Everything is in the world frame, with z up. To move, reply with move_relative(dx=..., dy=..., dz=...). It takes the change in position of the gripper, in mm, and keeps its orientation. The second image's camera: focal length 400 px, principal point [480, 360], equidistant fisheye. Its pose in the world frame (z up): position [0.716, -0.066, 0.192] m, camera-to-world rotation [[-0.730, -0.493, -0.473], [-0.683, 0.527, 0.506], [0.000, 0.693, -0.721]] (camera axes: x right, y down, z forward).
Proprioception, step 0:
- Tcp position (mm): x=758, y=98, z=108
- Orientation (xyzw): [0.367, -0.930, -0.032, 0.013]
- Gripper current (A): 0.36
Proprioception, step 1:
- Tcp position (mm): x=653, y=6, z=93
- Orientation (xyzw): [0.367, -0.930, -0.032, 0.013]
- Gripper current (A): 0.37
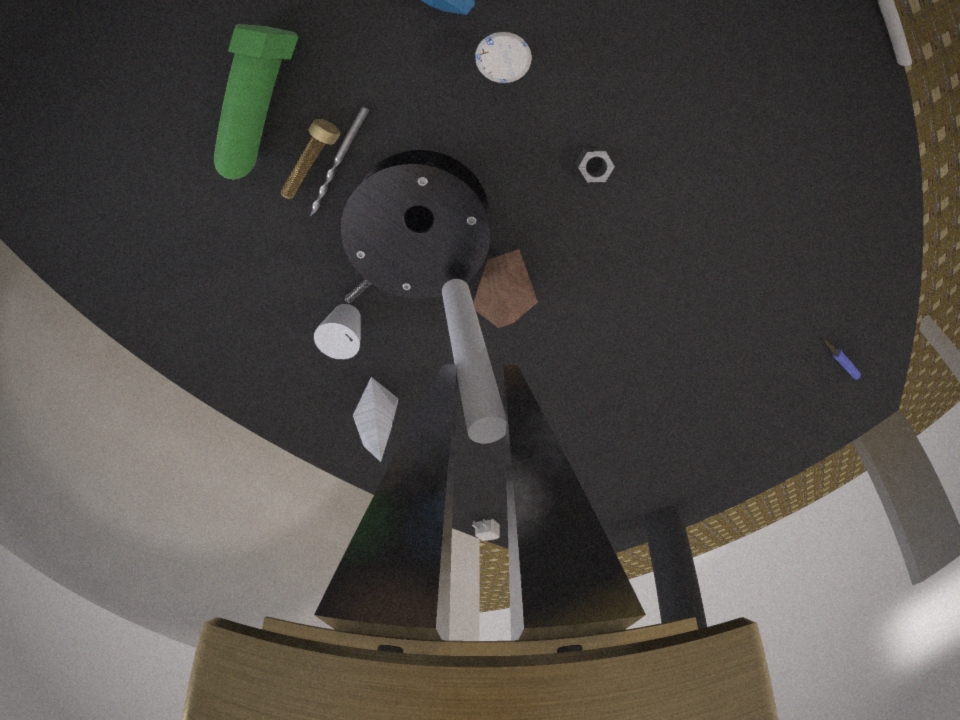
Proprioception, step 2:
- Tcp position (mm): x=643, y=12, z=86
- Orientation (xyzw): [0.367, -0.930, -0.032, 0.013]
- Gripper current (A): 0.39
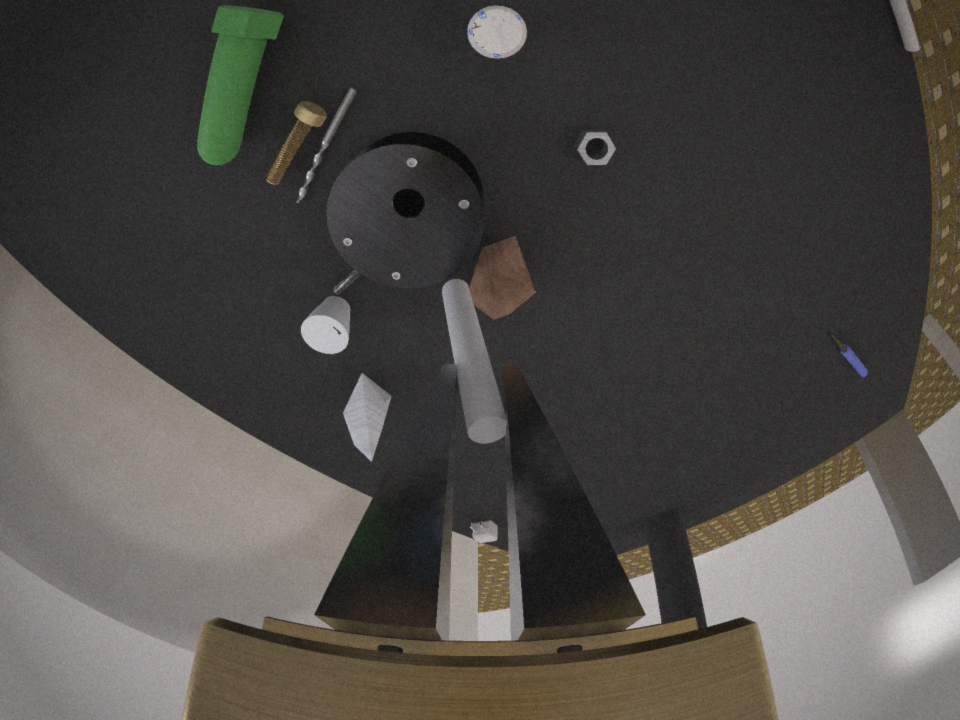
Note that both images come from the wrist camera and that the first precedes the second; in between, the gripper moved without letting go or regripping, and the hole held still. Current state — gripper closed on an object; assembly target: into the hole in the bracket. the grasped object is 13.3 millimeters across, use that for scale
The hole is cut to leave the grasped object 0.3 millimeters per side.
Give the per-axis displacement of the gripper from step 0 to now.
x=-115, y=-86, z=-22
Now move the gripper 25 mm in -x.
move_relative(dx=-25, dy=0, dz=0)
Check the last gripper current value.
0.39 A
